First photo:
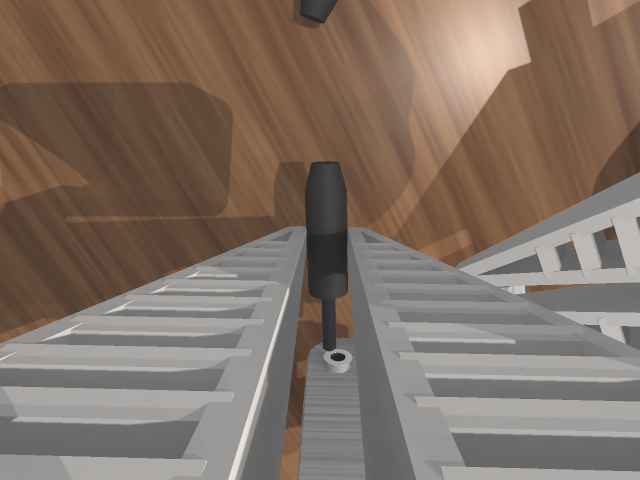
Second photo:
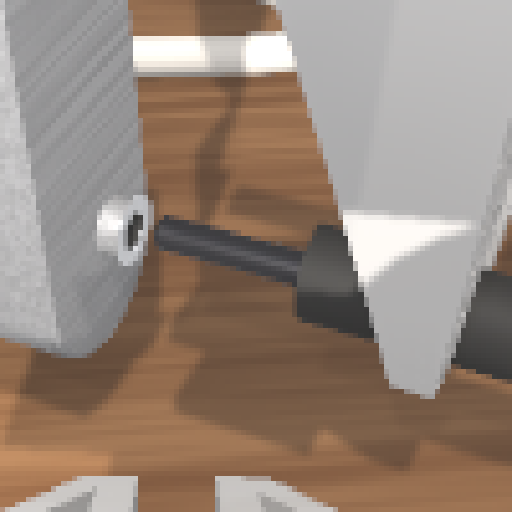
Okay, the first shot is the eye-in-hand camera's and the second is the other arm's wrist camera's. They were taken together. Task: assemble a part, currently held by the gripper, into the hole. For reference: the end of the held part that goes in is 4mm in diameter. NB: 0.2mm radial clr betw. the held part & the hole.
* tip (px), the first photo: (329, 348)
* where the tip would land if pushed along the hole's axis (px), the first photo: (329, 353)
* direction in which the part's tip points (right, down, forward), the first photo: [0.03, 0.96, 0.29]
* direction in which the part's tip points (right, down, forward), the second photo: [-0.91, -0.31, 0.27]
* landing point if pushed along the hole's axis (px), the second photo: (144, 227)
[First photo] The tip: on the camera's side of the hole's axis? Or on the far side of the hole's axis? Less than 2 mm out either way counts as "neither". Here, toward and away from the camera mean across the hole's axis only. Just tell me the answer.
neither
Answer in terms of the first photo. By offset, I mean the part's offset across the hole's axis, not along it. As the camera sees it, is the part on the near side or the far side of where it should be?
the far side
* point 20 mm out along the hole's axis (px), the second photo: (302, 278)
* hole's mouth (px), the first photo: (337, 357)
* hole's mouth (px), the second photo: (134, 230)
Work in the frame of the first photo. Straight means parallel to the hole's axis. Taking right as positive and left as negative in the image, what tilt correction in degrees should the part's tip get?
-2°
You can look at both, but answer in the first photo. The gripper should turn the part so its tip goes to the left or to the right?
So the tip goes to the left.
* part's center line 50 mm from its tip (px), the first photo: (325, 174)
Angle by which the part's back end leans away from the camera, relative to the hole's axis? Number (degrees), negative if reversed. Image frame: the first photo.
1
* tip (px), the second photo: (158, 230)
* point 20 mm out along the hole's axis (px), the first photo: (339, 293)
